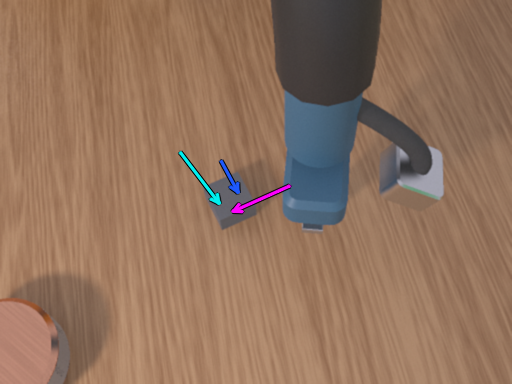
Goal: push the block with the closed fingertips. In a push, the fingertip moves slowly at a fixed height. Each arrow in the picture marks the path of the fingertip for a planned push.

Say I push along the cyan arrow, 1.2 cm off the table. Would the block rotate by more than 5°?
Yes.
